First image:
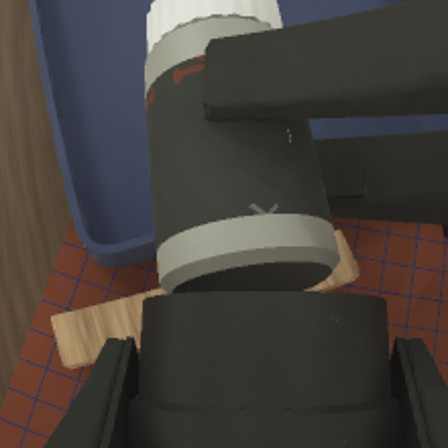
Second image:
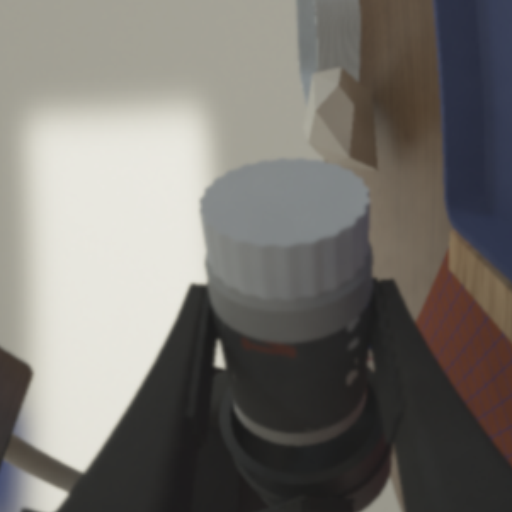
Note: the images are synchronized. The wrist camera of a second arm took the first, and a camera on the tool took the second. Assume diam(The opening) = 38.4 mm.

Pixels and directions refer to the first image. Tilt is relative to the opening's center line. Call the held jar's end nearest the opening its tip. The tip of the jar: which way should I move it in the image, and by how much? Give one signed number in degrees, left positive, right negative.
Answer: 9°

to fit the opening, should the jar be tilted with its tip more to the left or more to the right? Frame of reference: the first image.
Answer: left

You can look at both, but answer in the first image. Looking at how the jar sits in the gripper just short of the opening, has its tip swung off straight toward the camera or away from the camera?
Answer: Its tip has swung 5° toward the camera.

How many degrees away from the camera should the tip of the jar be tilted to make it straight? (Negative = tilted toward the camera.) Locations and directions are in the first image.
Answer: 5°
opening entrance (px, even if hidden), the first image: (264, 307)
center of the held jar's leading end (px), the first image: (252, 286)
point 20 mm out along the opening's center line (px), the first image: (264, 205)
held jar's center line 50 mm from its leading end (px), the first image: (219, 68)
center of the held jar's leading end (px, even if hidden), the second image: (299, 396)
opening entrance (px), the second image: (302, 410)
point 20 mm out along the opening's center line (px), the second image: (291, 377)
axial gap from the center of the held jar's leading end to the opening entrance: 4.1 mm
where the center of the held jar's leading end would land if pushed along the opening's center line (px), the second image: (301, 402)
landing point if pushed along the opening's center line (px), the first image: (252, 307)

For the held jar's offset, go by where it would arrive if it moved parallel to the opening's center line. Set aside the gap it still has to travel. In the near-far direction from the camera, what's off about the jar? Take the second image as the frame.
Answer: It's too far from the camera.

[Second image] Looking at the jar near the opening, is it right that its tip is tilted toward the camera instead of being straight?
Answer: Yes
